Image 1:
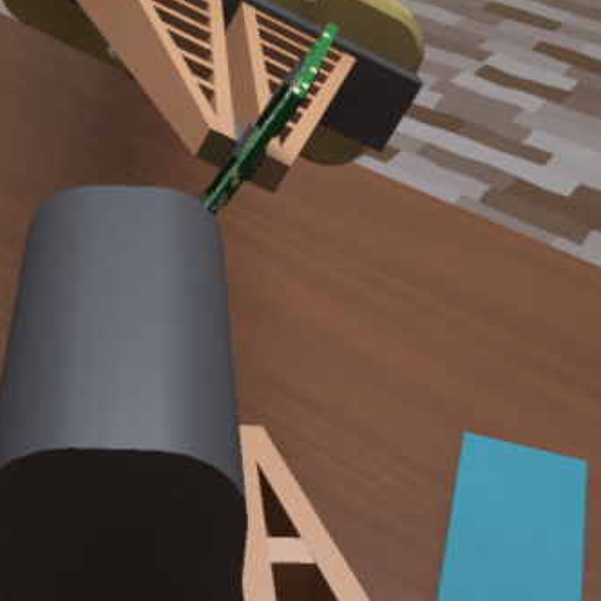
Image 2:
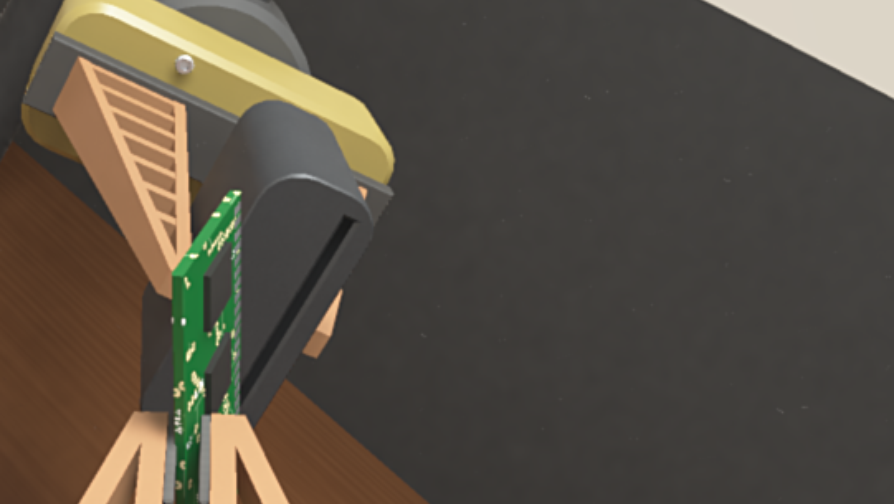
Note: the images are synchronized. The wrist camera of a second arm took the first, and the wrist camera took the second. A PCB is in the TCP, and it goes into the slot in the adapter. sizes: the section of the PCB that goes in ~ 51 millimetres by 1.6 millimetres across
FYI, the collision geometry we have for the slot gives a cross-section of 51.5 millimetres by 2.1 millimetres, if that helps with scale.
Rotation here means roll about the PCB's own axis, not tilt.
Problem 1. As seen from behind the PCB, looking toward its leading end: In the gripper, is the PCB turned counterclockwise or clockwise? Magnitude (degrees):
Counterclockwise, 3°
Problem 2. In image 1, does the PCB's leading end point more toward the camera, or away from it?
Toward
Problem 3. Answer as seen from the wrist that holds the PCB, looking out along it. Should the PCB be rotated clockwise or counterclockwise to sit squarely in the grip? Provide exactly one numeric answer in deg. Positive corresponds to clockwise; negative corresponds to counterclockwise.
3
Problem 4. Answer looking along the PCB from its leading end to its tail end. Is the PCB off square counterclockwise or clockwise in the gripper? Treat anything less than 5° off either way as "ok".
ok
